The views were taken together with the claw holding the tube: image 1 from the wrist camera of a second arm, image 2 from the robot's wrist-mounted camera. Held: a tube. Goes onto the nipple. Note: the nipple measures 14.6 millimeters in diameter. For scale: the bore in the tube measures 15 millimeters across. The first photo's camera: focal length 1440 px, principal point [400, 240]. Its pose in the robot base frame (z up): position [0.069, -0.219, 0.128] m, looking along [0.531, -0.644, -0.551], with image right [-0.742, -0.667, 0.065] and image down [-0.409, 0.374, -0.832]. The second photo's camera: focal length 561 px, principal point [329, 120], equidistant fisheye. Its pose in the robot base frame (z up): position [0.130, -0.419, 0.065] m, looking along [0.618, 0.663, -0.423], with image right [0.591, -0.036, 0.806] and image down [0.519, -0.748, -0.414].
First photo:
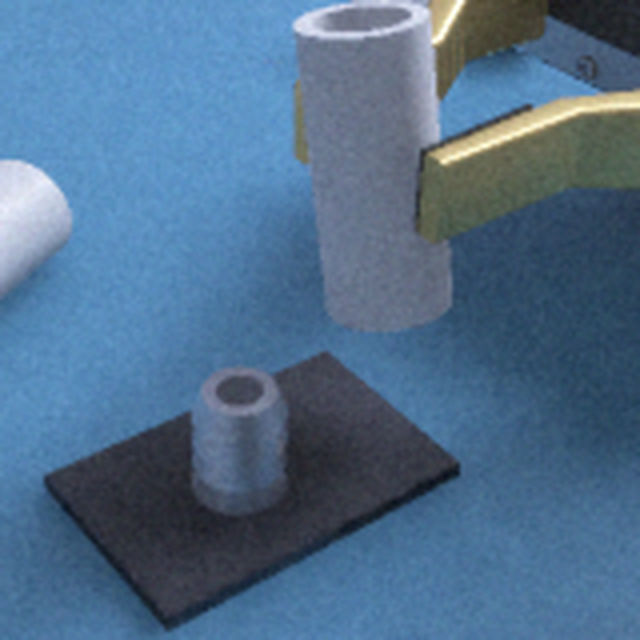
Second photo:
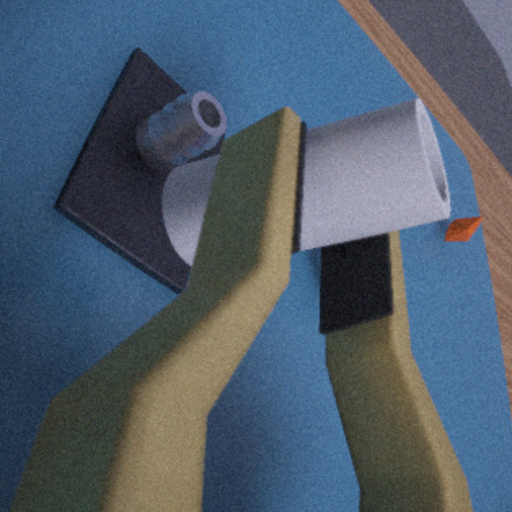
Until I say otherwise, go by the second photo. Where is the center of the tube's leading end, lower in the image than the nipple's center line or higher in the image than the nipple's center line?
Lower
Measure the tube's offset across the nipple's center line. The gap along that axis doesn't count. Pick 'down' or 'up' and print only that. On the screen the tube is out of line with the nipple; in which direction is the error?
down
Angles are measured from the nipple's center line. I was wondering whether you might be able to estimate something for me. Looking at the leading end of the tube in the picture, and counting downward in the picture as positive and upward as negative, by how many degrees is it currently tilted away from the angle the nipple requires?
-11°
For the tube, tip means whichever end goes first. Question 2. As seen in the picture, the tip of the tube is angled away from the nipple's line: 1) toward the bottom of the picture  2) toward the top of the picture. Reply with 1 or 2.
2
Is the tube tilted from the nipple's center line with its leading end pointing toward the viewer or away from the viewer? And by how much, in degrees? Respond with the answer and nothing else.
7 degrees toward
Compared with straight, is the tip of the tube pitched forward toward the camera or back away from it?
The tip is pitched forward toward the camera.
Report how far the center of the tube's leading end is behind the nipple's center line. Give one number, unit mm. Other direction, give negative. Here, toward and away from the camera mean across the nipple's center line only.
-24.7
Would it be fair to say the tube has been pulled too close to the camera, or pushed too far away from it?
pulled
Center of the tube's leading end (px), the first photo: [389, 304]
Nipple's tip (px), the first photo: [239, 390]
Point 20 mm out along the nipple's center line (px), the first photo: [240, 281]
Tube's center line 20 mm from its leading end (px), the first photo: [378, 188]
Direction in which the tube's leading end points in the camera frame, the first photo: [0.09, 0.91, 0.40]
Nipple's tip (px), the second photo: [209, 113]
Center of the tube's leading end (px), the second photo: [193, 217]
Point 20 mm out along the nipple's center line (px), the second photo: [275, 73]
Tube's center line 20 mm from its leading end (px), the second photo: [286, 195]
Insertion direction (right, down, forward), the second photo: [-0.81, 0.41, 0.42]
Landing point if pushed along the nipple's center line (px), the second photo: [185, 220]
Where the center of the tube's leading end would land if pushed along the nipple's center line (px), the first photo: [389, 316]
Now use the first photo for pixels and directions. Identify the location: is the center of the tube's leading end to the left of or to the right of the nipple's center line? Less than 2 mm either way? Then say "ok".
Right
